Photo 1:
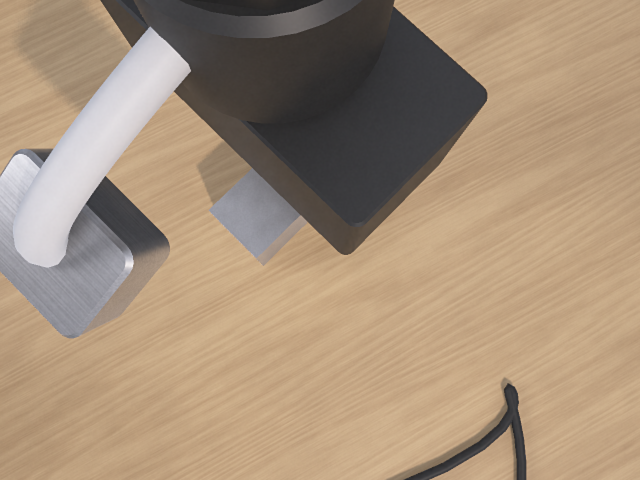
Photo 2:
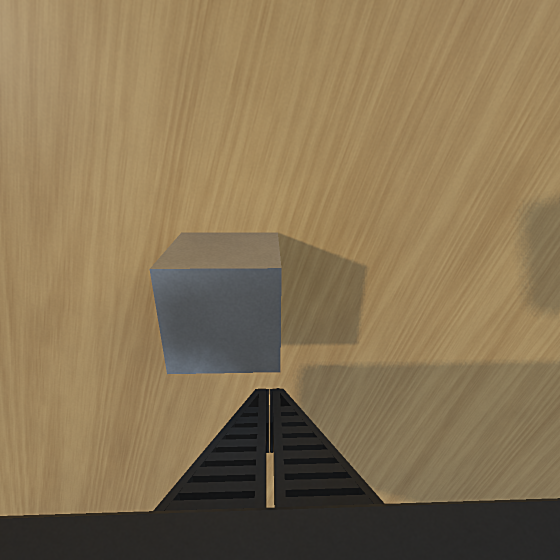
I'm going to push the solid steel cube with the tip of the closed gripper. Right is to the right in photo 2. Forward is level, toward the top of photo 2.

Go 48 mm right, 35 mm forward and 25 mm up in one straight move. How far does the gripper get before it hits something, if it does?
All the way
